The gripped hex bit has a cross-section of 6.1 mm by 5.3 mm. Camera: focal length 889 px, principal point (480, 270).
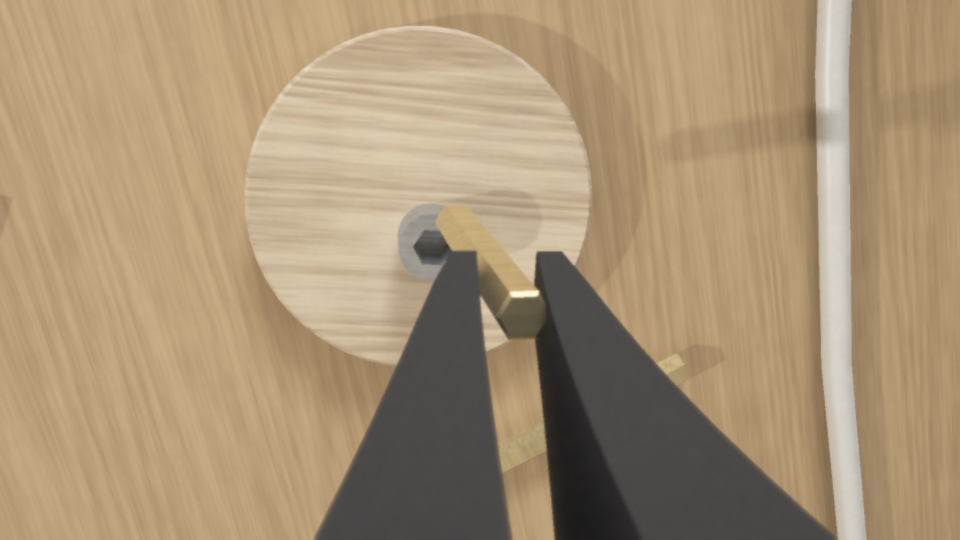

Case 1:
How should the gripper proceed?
Swing the gripped hex bit's tail end 5.2 degrees to the left, pivoting on its tip. Twist it 3.8 degrees clockwise, as seen from its tail end. Move the gripped hex bit 0.3 cm to the left and 0.6 cm toward the bottom of the picture. Then slide it straight in.
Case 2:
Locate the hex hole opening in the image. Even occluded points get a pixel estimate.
(433, 247)
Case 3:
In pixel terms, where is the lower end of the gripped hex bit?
(454, 221)
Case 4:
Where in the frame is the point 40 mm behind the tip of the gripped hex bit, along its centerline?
(516, 305)
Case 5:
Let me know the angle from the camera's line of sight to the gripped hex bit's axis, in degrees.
16.5 degrees
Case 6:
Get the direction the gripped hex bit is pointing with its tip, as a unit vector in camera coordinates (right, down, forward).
[-0.19, -0.28, 0.94]
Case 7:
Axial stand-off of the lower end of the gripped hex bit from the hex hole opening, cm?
Can't tell exactly when looking along the axis: roughly 0 to 1.5 cm. A side view would help.
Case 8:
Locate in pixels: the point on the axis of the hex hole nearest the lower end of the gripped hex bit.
(436, 262)
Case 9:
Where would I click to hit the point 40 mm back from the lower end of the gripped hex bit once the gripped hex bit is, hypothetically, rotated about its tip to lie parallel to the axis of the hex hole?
(483, 301)
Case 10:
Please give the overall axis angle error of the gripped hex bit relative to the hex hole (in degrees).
5.3 degrees
